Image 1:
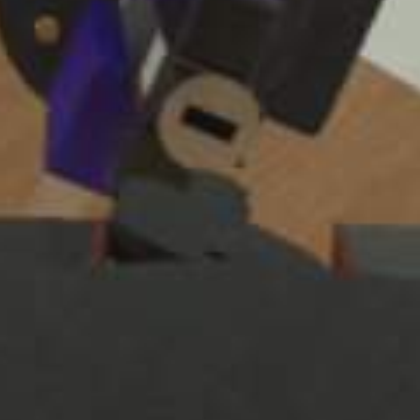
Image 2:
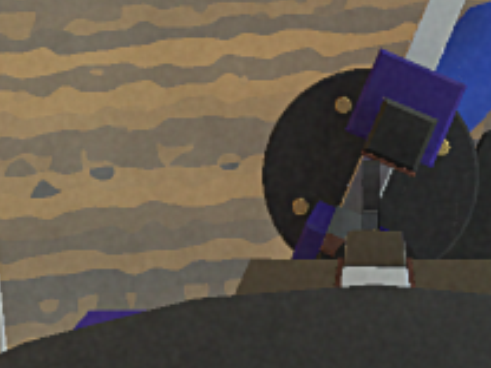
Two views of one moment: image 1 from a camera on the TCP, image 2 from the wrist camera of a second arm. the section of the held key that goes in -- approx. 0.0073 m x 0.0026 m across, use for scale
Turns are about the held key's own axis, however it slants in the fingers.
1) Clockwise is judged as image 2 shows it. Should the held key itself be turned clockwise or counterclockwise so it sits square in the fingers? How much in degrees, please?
Clockwise, 23 deg

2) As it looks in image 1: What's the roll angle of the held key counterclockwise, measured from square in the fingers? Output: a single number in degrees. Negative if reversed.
-23
